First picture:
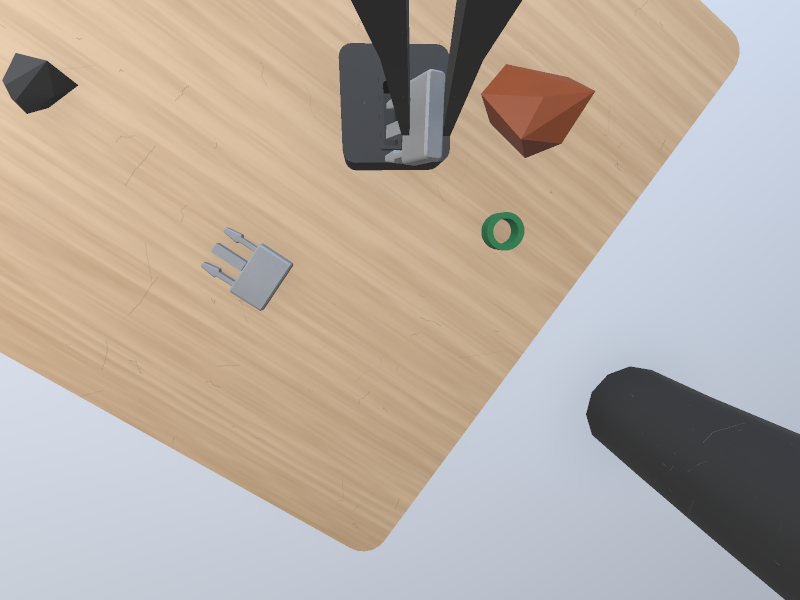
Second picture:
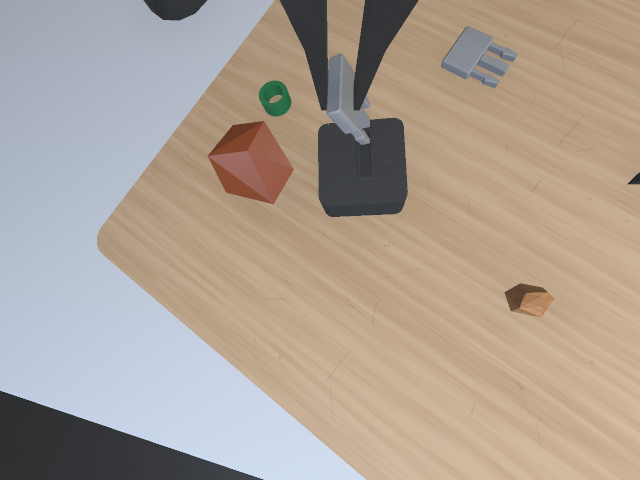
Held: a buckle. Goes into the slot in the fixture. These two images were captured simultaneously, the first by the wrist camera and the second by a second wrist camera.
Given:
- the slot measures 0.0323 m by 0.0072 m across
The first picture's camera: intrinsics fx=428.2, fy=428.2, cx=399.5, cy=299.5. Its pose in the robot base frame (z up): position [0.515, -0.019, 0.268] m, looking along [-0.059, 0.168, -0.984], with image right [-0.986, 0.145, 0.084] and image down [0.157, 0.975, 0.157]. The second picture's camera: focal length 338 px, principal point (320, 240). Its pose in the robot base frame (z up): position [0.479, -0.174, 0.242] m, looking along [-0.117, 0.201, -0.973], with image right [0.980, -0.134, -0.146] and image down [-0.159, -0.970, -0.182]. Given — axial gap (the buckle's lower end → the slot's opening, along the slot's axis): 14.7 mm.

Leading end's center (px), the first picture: (391, 133)
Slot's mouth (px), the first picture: (390, 113)
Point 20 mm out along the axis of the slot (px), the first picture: (393, 102)
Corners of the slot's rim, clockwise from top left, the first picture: (383, 80), (396, 80), (398, 145), (384, 145)
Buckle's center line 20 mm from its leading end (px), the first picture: (409, 125)
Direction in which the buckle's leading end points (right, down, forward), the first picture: [-0.44, -0.18, 0.88]
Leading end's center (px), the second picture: (365, 123)
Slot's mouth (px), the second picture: (365, 153)
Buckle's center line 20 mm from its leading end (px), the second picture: (352, 106)
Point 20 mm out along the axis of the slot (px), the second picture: (364, 139)
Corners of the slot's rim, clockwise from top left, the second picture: (359, 131), (369, 130), (371, 176), (360, 176)
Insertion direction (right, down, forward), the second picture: [0.15, 0.18, 0.97]
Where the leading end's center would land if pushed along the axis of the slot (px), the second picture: (366, 135)
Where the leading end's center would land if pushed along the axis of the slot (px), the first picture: (389, 139)
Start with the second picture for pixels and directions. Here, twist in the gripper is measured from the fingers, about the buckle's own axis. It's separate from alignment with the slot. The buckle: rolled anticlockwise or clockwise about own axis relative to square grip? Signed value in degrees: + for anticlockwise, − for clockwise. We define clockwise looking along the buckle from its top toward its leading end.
-1
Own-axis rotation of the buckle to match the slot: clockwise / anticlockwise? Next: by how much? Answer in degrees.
3° anticlockwise
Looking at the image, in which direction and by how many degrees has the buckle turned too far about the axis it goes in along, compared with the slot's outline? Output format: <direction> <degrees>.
clockwise 3
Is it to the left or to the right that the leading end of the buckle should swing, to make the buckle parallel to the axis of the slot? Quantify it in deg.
21° left
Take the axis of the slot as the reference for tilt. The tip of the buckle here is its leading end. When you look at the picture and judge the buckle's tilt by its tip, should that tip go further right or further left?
The tip should go further left.
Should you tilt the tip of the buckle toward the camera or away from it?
away
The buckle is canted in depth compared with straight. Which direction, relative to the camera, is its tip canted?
Toward the camera
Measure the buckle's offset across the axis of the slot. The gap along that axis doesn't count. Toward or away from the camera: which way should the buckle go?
Toward the camera
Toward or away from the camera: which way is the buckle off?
Away from the camera
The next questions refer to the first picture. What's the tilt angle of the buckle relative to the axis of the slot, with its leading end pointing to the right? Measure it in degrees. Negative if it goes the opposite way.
-21
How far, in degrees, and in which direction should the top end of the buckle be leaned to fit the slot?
21° to the left
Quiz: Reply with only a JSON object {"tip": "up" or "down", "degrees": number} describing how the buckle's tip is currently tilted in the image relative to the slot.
{"tip": "up", "degrees": 2}
